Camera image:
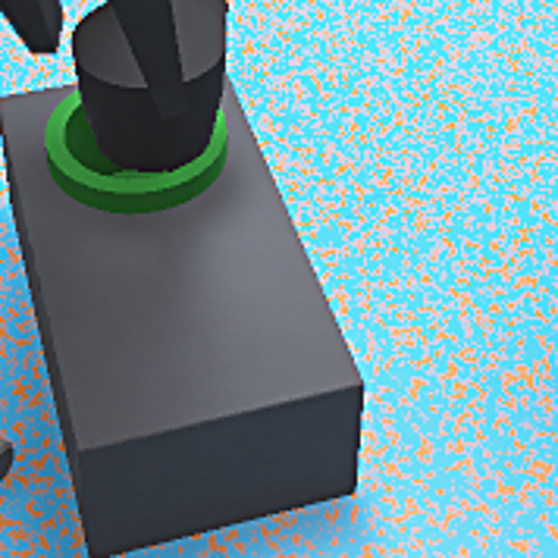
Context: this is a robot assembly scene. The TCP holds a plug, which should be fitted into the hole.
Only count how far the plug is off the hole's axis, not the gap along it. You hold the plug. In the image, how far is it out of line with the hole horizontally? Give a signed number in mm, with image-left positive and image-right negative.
-3.7 mm

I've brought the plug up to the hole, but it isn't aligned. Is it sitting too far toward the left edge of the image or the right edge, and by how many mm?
The right edge, 3.7 mm

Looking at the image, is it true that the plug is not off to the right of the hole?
No
